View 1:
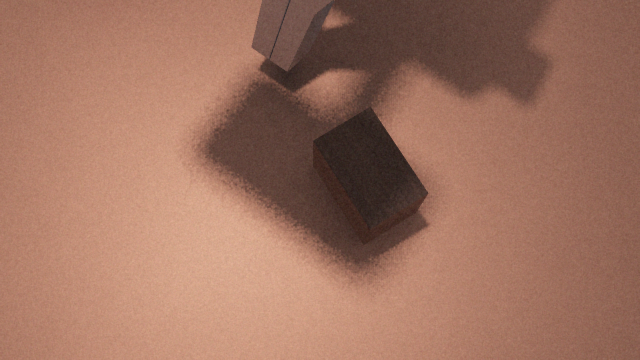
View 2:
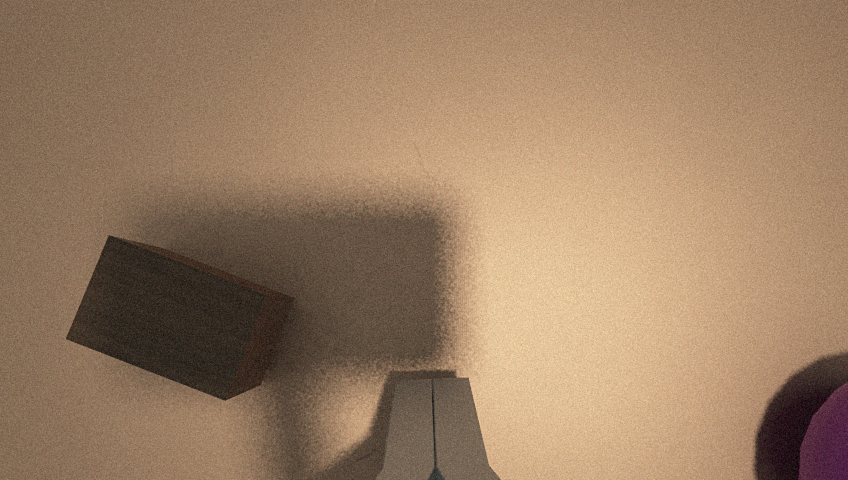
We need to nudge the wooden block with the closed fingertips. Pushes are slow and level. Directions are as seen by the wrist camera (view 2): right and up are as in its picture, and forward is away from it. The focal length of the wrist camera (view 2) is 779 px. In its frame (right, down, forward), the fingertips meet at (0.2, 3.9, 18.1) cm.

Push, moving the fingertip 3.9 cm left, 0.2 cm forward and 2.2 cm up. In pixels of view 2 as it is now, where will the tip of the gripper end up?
(264, 313)

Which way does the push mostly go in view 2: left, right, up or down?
left

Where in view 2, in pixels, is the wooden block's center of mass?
(191, 316)

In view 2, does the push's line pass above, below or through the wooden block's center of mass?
Above it

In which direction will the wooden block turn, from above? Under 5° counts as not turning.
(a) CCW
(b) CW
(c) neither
a

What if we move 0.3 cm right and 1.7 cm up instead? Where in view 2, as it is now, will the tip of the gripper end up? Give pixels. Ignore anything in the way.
(445, 332)

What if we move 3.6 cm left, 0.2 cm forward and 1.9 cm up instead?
(280, 324)
